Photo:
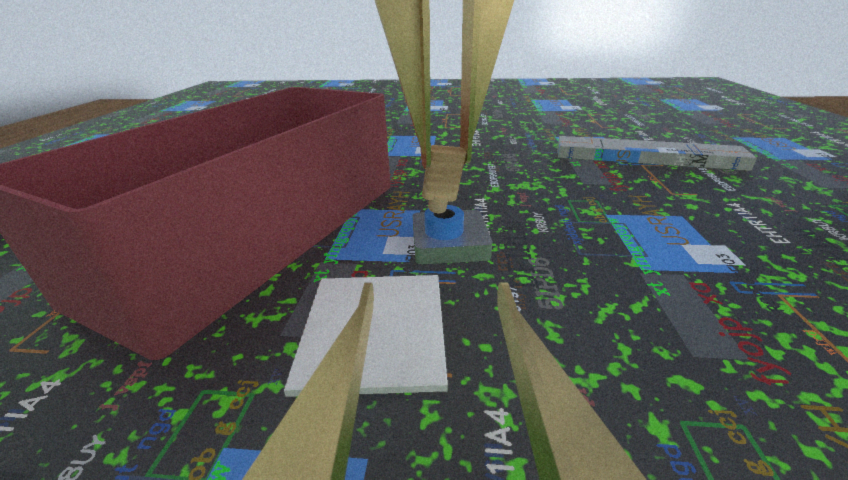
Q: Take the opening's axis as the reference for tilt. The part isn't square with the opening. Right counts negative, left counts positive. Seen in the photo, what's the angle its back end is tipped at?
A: -9°
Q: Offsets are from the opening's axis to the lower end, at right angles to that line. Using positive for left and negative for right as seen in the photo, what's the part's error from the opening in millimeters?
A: +4.2 mm
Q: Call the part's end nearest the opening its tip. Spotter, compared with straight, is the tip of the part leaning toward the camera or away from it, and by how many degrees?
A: Away from the camera, 9°
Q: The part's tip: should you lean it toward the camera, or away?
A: toward
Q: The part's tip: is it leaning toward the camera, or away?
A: away
